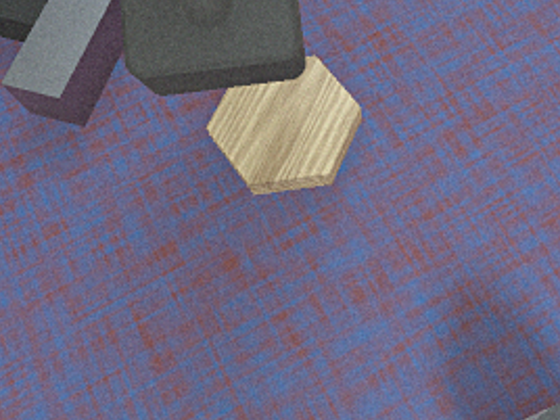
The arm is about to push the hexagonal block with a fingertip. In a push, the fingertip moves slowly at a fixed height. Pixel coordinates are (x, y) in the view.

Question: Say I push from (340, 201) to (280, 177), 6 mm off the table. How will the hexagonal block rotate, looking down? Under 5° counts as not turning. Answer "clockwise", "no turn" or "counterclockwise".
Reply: clockwise

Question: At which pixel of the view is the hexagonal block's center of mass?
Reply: (285, 123)
